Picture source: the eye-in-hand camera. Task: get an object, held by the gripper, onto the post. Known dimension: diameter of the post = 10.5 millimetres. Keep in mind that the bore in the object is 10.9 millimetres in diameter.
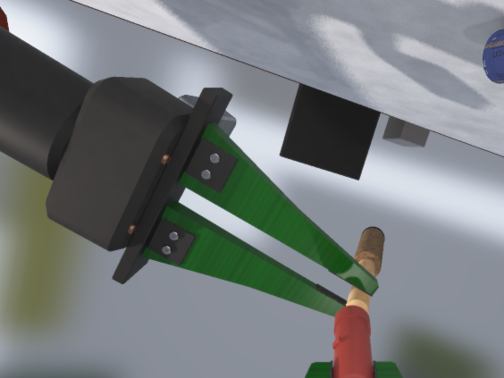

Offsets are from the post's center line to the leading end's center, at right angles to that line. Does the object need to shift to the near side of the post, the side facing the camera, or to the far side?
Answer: far
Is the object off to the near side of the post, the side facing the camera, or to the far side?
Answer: near
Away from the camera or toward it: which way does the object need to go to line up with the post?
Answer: away
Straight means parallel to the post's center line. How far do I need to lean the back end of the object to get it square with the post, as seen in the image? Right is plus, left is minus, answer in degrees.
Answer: -7°
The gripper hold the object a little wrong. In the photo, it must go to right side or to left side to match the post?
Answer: Right side
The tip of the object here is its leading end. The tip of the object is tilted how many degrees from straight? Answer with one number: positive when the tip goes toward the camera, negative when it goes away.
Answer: +2°
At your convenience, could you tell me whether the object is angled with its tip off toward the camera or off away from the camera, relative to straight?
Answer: Toward
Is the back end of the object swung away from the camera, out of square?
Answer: Yes
